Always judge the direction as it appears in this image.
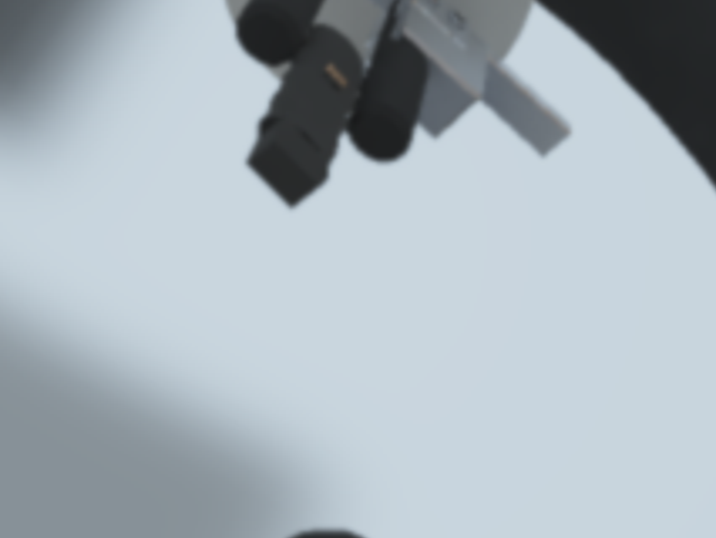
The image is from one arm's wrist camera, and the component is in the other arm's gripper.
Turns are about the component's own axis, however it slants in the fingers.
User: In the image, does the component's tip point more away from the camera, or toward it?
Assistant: Toward
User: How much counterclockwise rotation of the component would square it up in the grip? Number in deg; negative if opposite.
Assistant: 6
